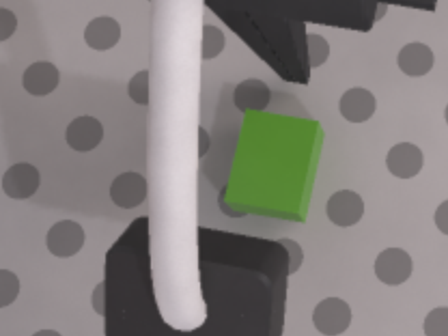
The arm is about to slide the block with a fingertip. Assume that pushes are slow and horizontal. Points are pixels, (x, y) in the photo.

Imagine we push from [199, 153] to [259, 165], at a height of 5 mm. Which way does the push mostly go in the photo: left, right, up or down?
right

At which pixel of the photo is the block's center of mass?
[275, 166]

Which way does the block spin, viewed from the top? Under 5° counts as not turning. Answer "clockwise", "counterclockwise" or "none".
none
